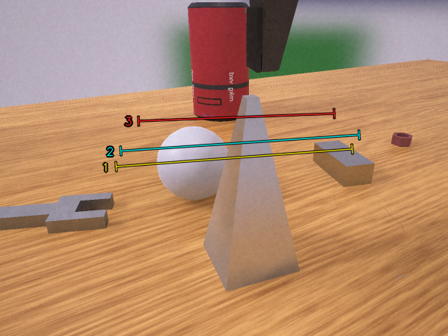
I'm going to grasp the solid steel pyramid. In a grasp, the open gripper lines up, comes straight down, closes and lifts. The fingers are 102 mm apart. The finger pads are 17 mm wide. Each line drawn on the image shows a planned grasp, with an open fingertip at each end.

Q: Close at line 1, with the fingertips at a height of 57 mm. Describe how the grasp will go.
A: It's held firmly, and lifts cleanly.
